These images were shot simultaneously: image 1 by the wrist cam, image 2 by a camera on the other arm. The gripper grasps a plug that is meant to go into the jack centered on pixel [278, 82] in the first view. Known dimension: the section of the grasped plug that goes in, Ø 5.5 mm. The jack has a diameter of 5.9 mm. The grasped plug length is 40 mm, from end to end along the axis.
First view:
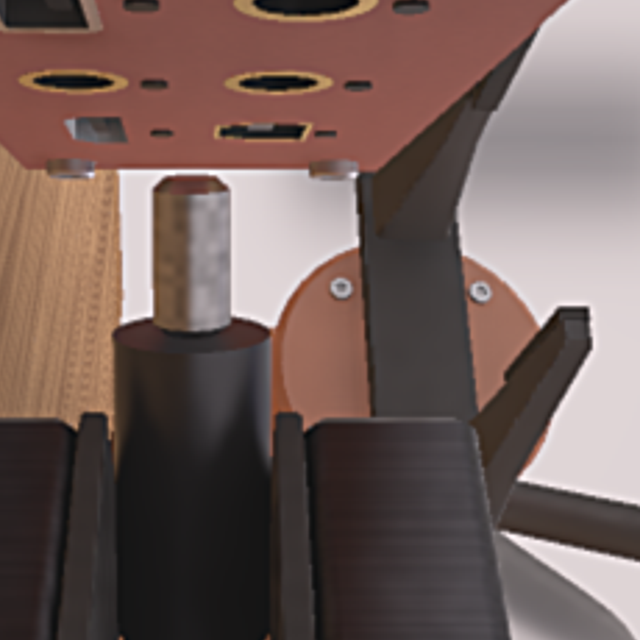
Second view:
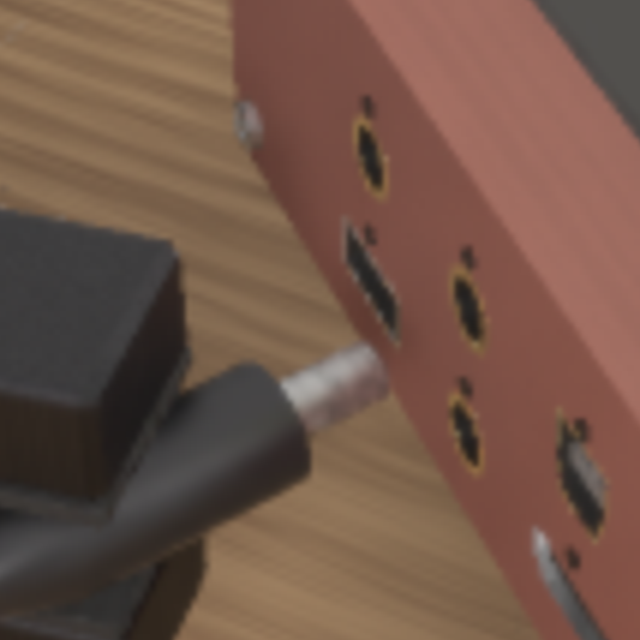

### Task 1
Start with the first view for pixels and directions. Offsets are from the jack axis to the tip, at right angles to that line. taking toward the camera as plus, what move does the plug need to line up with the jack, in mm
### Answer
-2.9 mm
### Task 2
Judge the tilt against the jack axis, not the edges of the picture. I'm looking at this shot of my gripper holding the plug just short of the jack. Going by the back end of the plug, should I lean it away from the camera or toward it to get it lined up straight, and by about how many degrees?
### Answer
Toward the camera, 14.5°
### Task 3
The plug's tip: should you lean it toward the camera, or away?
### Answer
away
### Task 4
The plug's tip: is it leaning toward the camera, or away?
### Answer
toward
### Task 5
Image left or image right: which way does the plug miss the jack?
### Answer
Image left
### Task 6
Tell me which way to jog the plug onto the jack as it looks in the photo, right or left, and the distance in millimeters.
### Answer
Right, 6.1 millimeters
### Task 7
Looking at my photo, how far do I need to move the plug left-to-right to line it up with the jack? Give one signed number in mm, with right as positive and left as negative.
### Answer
+6.1 mm
